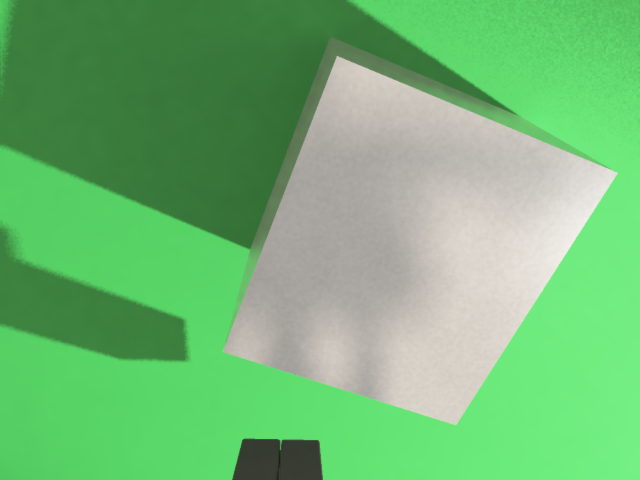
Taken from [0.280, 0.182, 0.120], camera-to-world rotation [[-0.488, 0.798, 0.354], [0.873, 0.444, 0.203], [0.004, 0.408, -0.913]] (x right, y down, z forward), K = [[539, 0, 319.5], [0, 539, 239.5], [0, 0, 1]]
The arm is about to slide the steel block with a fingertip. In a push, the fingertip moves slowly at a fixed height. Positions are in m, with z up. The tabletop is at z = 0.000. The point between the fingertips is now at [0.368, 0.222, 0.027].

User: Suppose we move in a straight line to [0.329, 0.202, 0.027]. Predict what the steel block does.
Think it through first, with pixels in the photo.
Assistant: The push goes from [280, 460] to [283, 294].
In the photo, it goes mostly up.
The center of mass is at [389, 220]. Projected to the push's height, it's at [394, 233].
The push's line passes left of the center of mass.
Pushing up, left of the center of mass, turns it clockwise.
Answer: It slides, and turns clockwise by about 15° (seen from above).

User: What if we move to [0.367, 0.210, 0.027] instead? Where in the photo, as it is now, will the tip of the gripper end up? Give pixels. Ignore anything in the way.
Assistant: [235, 438]

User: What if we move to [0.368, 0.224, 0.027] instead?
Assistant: [290, 464]

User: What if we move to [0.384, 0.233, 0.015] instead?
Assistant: [293, 479]
